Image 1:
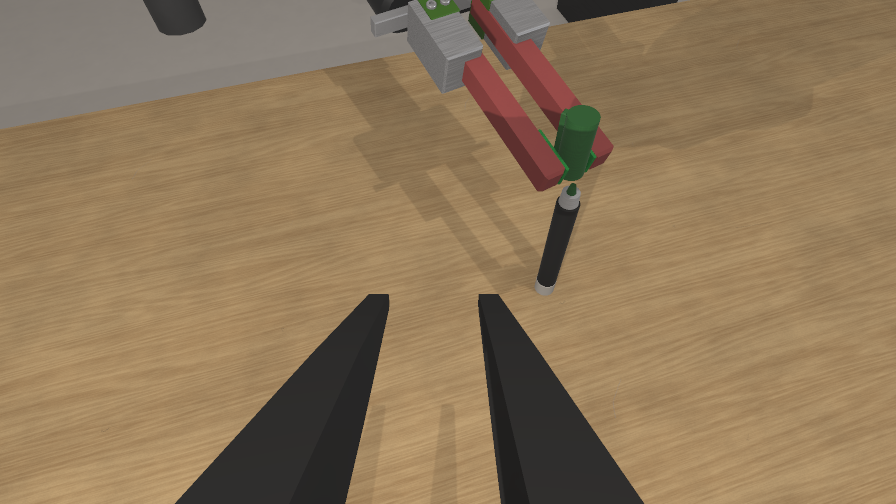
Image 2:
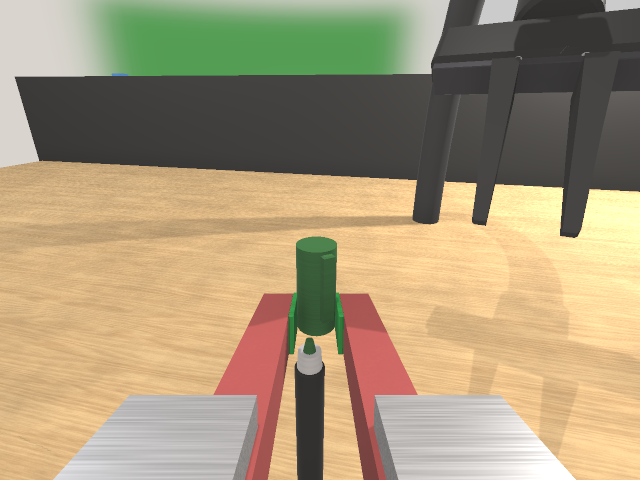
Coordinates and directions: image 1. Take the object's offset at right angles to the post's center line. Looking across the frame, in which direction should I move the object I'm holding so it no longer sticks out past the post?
To the right.

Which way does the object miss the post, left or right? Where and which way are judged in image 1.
left
